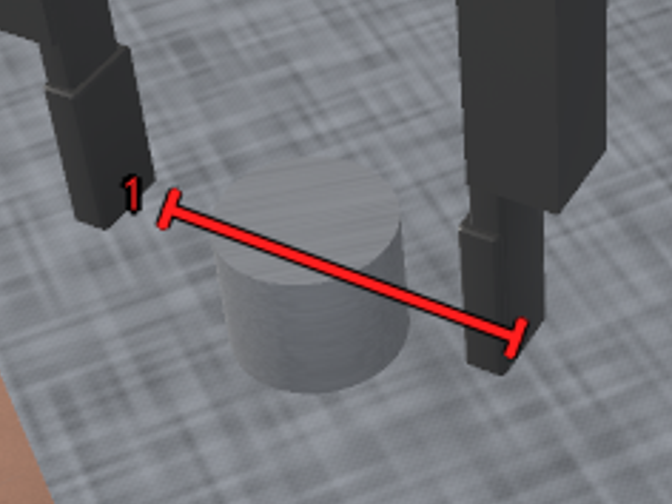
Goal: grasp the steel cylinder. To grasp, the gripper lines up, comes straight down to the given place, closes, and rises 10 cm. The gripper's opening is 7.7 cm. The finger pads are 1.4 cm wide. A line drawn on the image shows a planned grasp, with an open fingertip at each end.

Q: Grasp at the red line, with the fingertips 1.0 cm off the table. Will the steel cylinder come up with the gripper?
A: Yes
